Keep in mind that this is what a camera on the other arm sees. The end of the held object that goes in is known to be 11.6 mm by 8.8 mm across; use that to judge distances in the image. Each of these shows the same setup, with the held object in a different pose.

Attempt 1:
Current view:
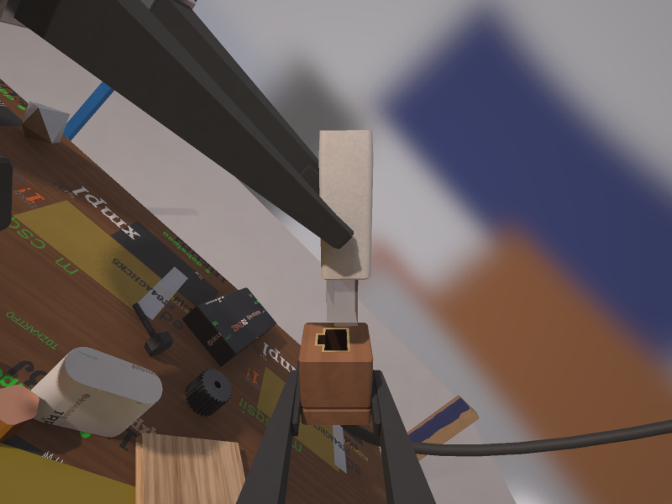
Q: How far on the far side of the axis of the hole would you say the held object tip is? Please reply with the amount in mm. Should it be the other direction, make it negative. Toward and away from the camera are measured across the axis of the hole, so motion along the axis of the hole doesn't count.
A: 0
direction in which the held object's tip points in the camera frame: [0.01, 0.96, 0.29]

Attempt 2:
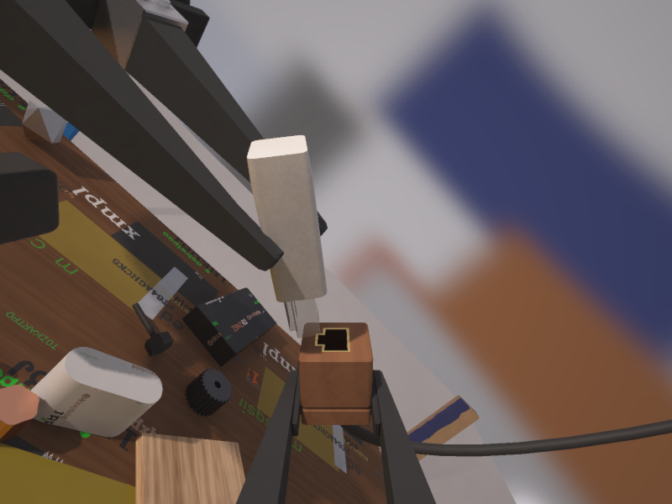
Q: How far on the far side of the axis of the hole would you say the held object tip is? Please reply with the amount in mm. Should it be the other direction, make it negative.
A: 0
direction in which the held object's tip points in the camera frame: [0.09, 0.85, 0.52]
